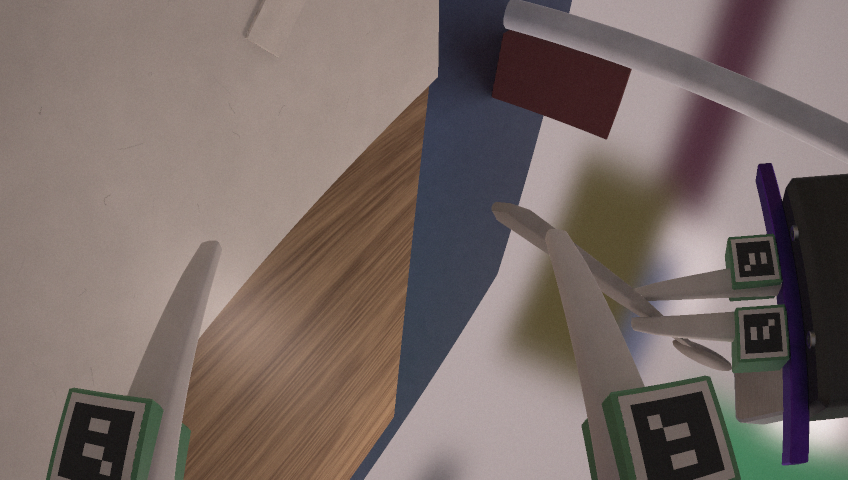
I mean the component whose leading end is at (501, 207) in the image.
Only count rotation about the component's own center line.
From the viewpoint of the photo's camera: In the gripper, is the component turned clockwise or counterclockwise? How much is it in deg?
25 degrees clockwise

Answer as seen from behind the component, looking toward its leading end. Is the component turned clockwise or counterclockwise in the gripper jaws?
counterclockwise
